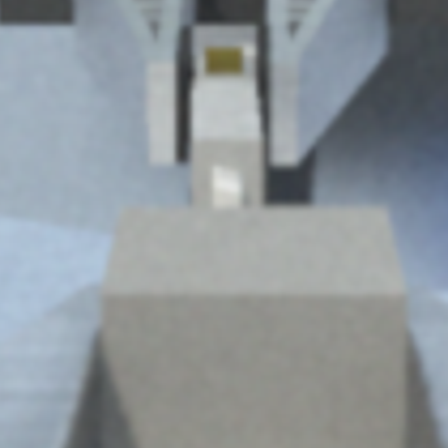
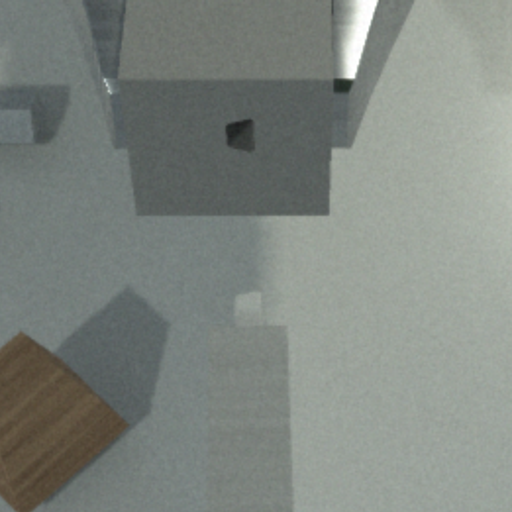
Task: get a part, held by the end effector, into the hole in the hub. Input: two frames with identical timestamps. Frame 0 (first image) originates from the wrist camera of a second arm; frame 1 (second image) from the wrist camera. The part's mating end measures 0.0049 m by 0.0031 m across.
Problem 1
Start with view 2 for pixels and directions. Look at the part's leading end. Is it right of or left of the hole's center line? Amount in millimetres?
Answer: Right, 1.5 mm
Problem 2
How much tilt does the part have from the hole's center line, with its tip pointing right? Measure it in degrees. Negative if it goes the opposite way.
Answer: -2
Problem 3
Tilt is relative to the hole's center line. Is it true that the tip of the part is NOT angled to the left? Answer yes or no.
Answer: no
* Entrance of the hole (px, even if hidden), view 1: (238, 291)
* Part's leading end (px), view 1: (227, 206)
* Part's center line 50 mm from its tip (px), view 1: (223, 97)
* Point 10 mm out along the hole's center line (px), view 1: (239, 256)
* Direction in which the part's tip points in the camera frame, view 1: [0.03, 0.25, -0.97]
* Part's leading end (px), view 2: (248, 304)
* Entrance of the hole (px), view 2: (240, 135)
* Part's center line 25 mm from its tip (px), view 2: (250, 495)
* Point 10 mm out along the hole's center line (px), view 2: (238, 194)
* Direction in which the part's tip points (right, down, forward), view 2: [-0.03, -0.83, 0.55]
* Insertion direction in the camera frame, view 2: [0.00, -0.83, 0.55]
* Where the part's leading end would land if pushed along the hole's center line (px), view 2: (252, 137)
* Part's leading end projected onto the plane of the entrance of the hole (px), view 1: (223, 293)
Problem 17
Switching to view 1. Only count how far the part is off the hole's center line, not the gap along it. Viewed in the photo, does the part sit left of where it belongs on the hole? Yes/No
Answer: Yes
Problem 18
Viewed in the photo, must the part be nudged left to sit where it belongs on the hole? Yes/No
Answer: No
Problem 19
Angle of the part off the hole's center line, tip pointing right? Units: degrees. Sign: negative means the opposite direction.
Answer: +2
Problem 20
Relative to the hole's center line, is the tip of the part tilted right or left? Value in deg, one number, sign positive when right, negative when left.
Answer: +2
